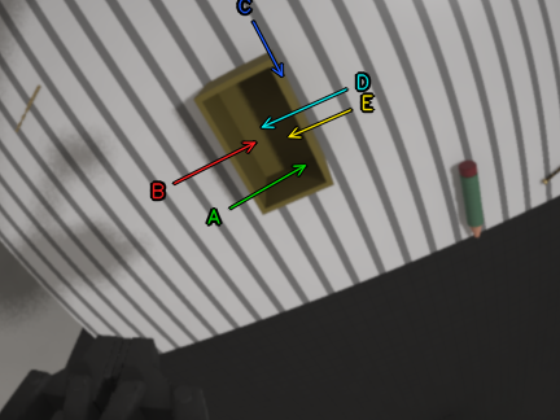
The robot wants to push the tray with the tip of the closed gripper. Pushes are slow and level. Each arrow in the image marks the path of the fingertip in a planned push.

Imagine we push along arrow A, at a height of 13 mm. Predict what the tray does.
It slides, and turns counterclockwise by about 35° (seen from above).
